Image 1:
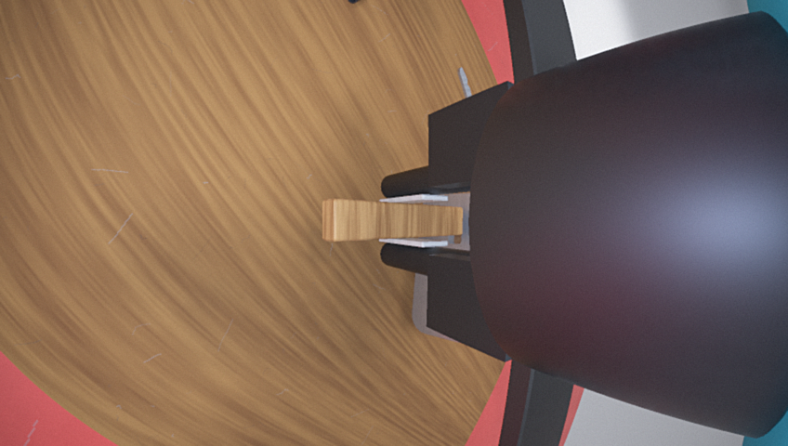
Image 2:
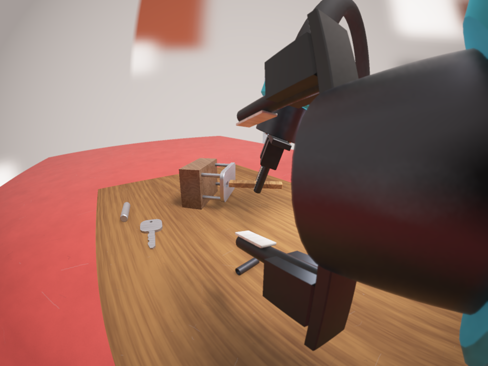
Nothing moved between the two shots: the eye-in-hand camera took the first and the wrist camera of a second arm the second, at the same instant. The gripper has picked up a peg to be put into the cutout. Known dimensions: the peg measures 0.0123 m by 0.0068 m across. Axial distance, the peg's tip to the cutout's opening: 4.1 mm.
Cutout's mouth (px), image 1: [455, 230]
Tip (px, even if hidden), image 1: [456, 221]
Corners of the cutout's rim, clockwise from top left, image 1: [449, 216], [462, 216], [461, 244], [448, 243]
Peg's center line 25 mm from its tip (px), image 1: [422, 220]
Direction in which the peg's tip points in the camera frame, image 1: [0.68, 0.00, 0.73]
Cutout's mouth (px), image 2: [227, 184]
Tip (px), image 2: [229, 183]
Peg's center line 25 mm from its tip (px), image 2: [248, 184]
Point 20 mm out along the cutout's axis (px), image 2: [241, 185]
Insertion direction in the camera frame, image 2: [-0.98, -0.07, 0.16]
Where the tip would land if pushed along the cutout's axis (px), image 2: [226, 183]
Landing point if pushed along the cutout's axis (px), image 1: [461, 222]

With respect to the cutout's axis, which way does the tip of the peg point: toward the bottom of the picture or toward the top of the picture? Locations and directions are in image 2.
Down

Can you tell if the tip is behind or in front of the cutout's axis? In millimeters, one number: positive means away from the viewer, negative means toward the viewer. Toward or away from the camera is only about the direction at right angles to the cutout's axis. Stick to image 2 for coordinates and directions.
-5

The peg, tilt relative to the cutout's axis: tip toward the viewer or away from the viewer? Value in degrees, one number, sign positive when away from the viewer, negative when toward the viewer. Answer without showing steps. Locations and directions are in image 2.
-5

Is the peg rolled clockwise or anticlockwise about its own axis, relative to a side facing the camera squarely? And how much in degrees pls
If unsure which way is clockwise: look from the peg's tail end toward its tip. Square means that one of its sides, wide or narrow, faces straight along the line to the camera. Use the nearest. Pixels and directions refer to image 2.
Can't tell exactly from this view: somewhere between 10° clockwise and 40° anticlockwise. A closer look or another angle would help.
